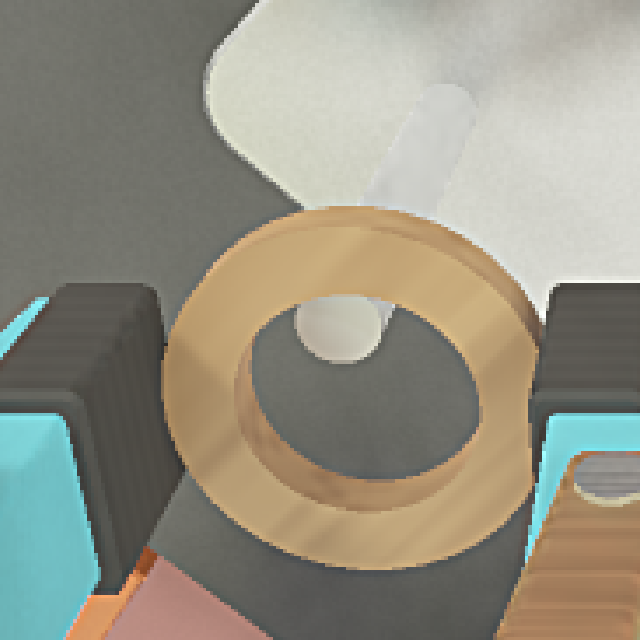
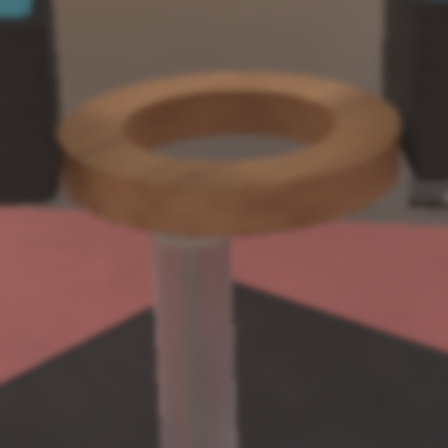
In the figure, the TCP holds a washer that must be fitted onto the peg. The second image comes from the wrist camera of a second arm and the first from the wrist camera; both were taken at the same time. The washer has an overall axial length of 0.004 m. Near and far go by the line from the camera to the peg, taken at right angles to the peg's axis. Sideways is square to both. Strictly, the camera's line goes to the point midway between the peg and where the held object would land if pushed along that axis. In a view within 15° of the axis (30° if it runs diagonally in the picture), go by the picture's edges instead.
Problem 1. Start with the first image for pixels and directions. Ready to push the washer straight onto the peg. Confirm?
Yes. It's lined up and straight, so push it straight on.
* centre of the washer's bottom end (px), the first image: (369, 378)
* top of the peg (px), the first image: (338, 324)
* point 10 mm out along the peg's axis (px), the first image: (307, 385)
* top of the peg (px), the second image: (190, 232)
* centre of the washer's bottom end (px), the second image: (231, 171)
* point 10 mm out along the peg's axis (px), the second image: (186, 124)
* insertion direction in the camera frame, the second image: [0.01, 0.95, 0.32]
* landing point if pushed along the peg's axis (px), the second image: (233, 237)
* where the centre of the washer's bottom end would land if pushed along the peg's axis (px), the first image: (385, 342)
